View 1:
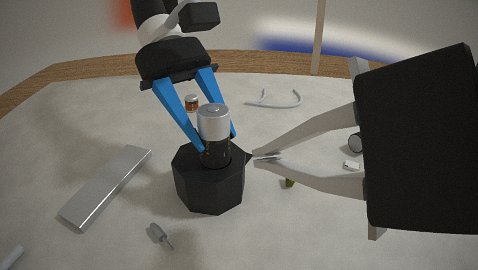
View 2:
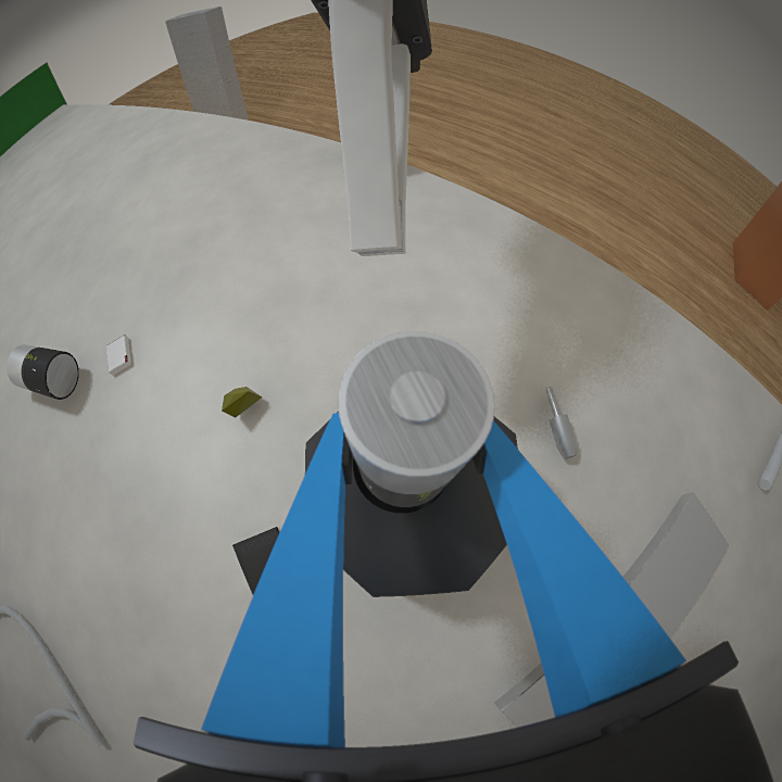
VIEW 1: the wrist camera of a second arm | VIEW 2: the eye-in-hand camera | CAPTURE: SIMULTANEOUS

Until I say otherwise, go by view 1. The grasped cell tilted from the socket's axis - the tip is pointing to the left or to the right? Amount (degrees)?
0°

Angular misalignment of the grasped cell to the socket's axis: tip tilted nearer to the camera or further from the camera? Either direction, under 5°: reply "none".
none

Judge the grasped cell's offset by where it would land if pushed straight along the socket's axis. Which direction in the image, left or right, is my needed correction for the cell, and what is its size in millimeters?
Right, 0.7 mm

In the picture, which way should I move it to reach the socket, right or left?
right

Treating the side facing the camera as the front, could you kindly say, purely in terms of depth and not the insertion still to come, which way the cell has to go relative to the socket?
Toward the back

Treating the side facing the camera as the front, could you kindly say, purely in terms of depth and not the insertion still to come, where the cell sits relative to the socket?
In front of it
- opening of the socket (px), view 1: (215, 159)
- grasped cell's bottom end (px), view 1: (215, 159)
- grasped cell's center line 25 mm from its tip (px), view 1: (214, 140)
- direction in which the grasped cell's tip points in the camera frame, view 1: [-0.02, 0.84, 0.54]
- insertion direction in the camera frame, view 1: [-0.02, 0.84, 0.54]
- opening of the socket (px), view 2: (401, 464)
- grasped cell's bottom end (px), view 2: (405, 461)
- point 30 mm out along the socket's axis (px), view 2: (405, 442)
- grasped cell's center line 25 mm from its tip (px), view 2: (408, 443)
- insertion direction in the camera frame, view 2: [-0.01, 0.39, 0.92]
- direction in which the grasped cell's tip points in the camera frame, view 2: [-0.01, 0.39, 0.92]
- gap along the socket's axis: 1.2 mm
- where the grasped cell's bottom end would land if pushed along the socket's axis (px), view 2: (405, 462)
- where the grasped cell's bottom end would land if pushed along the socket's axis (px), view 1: (215, 160)

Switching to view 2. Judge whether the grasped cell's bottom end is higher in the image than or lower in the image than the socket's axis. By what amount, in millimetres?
0.7 mm higher

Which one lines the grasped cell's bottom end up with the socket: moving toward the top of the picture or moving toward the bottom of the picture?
down
